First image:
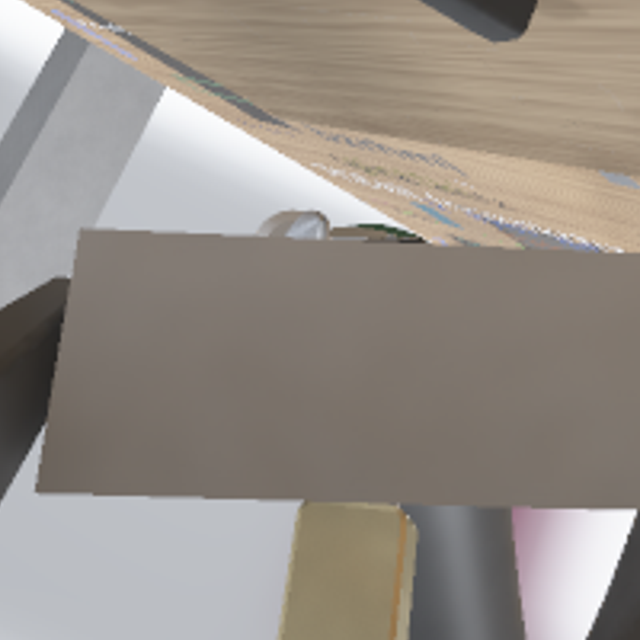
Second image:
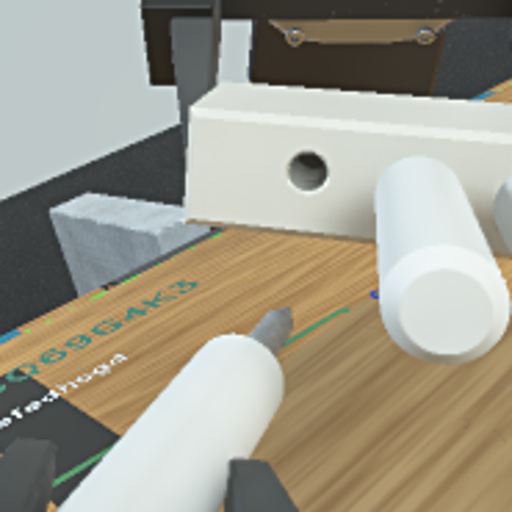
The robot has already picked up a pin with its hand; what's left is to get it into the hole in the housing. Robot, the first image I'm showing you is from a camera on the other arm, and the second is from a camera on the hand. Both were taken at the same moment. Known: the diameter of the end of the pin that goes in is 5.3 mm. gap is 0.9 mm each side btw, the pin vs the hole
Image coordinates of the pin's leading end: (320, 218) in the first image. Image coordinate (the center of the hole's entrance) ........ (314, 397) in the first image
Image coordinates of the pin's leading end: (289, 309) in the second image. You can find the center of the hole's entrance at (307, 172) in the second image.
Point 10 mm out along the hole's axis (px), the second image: (304, 185)
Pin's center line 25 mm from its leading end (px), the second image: (249, 364)
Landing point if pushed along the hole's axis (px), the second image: (292, 296)
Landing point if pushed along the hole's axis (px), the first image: (320, 209)
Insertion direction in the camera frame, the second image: [0.22, -0.16, 0.96]

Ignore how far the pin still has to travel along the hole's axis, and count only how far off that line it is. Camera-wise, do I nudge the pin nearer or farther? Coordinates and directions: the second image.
nearer

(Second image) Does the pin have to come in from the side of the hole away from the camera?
Yes
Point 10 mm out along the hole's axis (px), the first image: (315, 400)

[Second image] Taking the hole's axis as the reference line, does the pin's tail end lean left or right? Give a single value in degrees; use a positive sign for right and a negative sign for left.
-9
